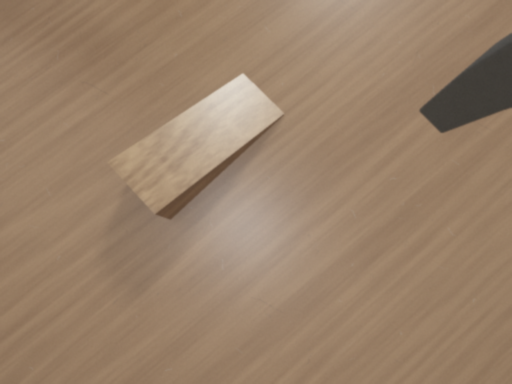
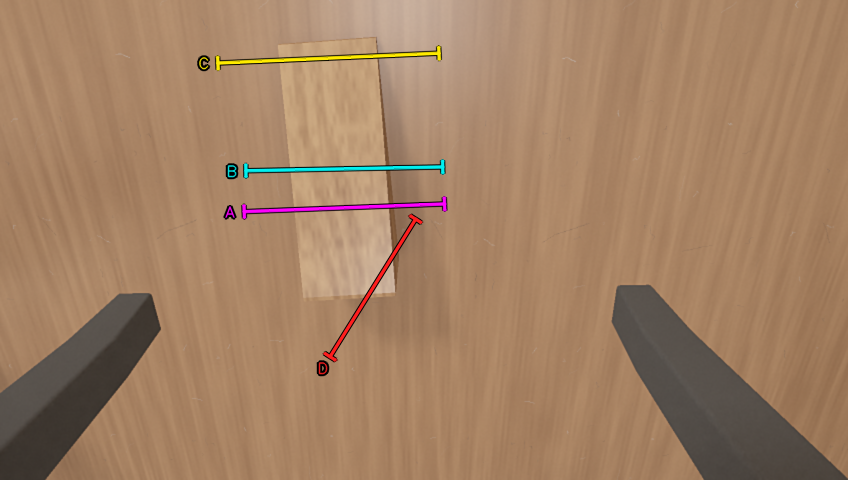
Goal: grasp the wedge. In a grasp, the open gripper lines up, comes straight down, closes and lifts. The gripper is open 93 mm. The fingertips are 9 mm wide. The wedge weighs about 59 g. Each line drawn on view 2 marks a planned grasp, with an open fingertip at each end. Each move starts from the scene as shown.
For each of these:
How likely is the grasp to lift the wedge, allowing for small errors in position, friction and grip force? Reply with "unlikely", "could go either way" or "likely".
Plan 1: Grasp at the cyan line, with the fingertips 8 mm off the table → likely
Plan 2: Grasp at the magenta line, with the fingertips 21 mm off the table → likely
